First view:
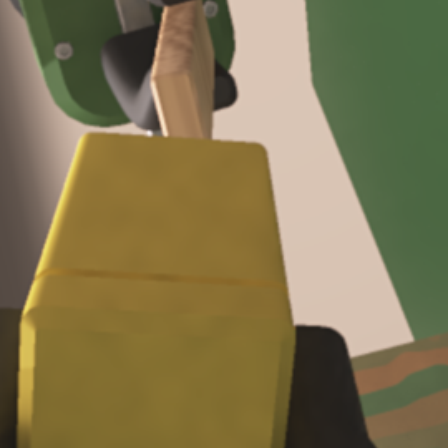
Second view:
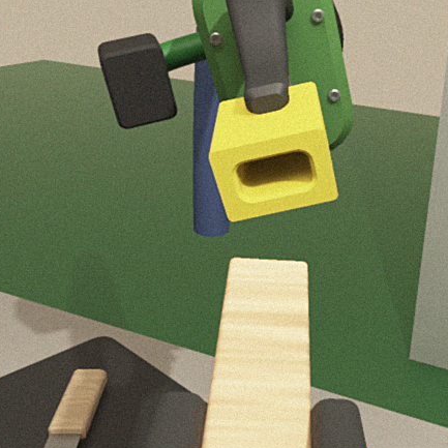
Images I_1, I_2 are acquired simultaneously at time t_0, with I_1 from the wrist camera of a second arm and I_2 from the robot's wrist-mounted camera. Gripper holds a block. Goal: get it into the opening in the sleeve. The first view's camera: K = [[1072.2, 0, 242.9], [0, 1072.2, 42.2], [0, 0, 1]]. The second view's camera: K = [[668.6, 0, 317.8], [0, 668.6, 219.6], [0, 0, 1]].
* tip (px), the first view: [181, 121]
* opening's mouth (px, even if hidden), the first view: [166, 261]
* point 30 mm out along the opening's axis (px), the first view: [173, 168]
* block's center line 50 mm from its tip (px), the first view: [190, 33]
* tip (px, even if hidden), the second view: [268, 271]
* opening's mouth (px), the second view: [274, 176]
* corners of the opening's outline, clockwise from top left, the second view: [232, 166], [307, 150], [315, 185], [243, 201]
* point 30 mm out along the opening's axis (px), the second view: [275, 230]
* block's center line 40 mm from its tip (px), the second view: [259, 407]
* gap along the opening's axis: 46 mm
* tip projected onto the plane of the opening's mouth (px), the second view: [269, 180]
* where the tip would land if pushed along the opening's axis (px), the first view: [173, 248]

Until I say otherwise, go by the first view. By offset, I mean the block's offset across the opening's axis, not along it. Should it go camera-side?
No.

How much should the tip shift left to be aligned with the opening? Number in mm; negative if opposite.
1

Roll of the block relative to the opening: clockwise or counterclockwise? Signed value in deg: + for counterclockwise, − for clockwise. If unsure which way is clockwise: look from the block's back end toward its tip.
-16.8

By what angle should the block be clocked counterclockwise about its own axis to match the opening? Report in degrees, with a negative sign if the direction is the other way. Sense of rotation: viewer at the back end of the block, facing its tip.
16.8

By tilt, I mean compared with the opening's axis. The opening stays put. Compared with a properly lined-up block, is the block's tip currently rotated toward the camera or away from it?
The tip is rotated 2.1° away from the camera.

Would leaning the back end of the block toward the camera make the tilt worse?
Yes

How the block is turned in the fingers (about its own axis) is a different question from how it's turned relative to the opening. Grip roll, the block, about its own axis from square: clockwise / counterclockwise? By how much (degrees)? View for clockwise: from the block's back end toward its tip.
0.0 degrees

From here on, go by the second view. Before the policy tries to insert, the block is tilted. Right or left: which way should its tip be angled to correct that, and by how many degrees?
Left, 1.9 degrees

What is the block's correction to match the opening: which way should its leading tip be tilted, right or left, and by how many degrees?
Left, 1.9 degrees
